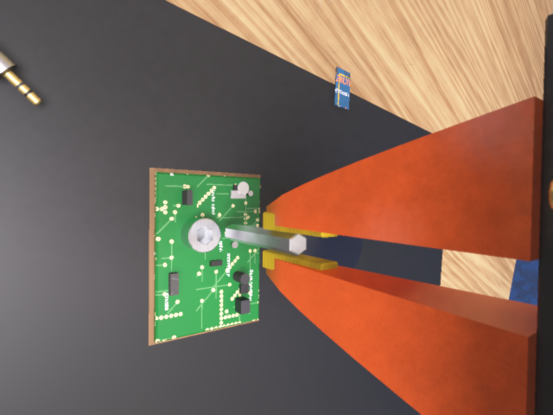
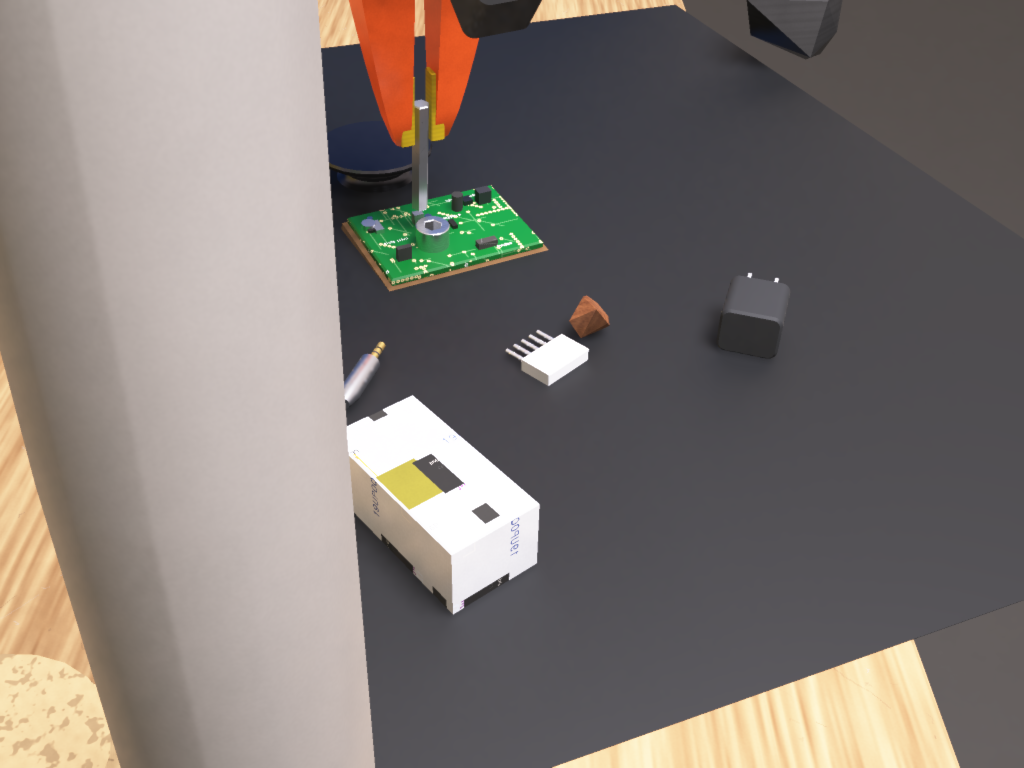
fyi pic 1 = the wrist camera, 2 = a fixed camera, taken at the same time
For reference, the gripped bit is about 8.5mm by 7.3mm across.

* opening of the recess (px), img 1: [205, 235]
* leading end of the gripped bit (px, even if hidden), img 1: [231, 232]
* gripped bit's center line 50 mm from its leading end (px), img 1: [284, 241]
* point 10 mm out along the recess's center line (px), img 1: [213, 237]
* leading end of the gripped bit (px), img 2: [419, 207]
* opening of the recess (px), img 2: [432, 224]
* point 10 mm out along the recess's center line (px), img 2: [432, 207]
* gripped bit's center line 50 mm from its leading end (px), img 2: [420, 120]
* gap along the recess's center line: 3 mm
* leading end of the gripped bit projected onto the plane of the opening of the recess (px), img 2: [419, 212]
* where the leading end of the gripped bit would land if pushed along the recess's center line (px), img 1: [228, 231]

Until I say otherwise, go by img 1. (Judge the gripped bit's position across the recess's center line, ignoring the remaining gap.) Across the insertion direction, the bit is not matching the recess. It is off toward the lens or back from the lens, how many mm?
Back from the lens, 12 mm.

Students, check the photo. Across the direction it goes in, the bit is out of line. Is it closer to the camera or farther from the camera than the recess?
Farther

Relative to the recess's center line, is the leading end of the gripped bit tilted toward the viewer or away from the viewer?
away

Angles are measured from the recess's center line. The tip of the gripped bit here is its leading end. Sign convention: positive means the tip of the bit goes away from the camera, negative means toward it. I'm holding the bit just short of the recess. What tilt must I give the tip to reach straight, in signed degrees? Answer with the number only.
-4
